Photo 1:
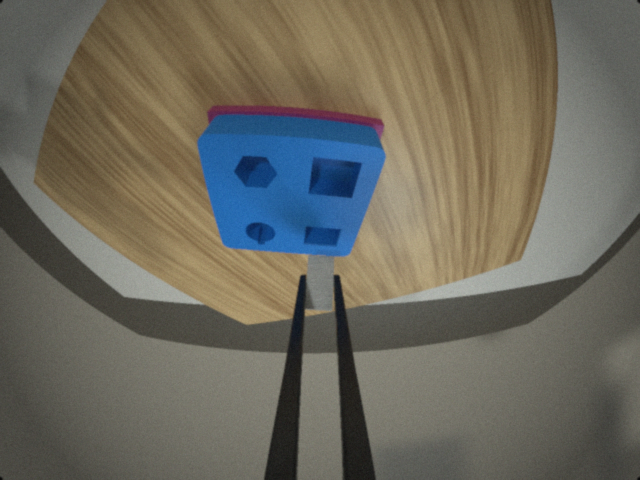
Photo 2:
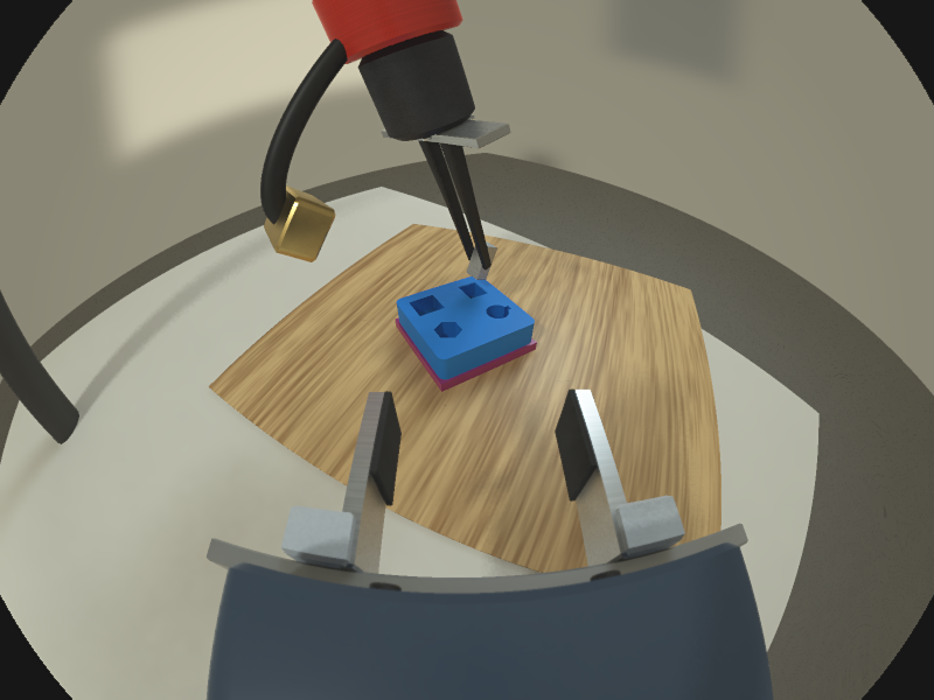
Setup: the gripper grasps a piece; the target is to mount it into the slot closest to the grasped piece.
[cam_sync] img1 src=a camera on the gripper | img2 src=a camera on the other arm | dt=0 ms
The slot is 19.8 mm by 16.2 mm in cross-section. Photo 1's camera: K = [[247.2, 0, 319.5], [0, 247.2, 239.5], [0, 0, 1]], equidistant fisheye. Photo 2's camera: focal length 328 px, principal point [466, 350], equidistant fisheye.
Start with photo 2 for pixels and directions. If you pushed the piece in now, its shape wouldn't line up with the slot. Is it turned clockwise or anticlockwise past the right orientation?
It's turned anticlockwise past it.

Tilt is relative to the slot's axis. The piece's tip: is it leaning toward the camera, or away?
toward

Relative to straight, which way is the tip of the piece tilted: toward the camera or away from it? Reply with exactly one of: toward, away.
toward

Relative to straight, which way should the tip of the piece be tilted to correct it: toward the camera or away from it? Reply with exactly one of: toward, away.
away

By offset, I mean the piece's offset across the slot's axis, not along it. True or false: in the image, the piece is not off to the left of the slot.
True

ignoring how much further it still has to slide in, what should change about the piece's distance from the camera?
make it closer

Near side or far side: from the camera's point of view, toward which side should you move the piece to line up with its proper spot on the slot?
Near side

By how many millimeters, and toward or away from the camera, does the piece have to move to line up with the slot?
1.6 mm toward the camera.

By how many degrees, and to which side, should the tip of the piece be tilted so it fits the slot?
16.9° to the right

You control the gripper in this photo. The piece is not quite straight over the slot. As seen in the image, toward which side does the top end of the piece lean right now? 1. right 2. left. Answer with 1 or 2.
1
